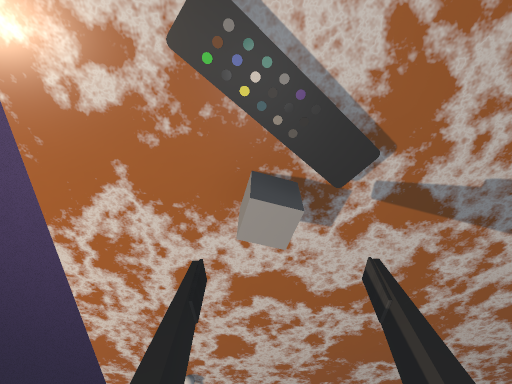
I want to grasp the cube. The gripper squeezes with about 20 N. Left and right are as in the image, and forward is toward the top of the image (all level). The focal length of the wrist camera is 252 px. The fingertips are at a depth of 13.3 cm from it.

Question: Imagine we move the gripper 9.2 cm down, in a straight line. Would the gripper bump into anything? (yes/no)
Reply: no

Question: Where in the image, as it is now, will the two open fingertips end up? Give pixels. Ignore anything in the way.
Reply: (225, 181) and (326, 179)

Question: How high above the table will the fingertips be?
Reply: 2.5 cm

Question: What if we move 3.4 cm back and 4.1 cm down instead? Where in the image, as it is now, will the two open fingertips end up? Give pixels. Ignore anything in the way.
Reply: (220, 256) and (334, 255)

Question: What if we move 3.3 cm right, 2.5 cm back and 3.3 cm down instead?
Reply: (265, 256) and (387, 254)

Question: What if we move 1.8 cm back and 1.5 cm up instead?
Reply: (203, 314) and (366, 314)

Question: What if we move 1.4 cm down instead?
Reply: (209, 250) and (355, 248)

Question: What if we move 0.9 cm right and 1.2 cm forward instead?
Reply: (219, 253) and (387, 251)

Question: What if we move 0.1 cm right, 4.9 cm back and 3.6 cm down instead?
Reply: (222, 275) and (333, 274)

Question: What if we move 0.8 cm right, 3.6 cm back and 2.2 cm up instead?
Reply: (219, 347) and (379, 347)
